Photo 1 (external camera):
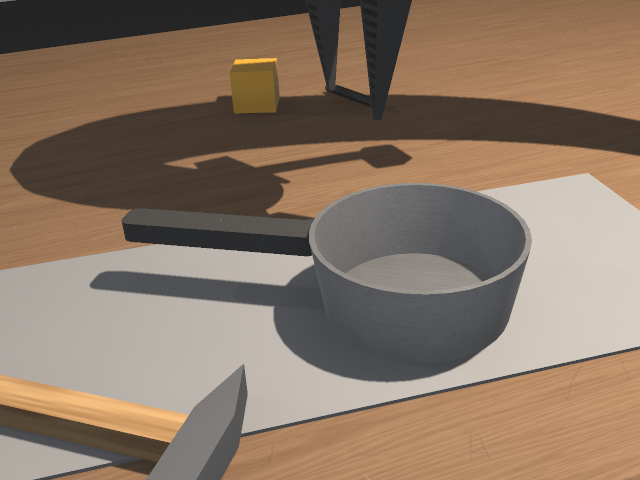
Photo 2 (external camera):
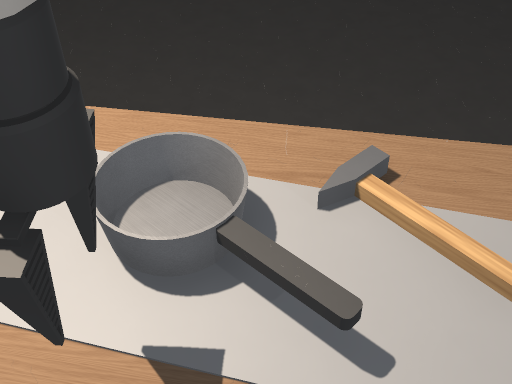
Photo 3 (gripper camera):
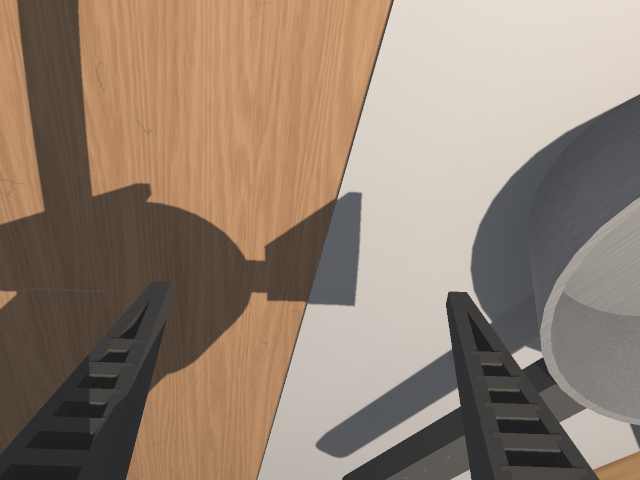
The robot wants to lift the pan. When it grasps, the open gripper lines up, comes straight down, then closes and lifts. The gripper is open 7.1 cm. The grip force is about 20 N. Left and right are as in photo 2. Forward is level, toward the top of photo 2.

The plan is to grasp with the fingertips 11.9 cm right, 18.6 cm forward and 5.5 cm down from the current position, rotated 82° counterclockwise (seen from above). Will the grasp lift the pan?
No.
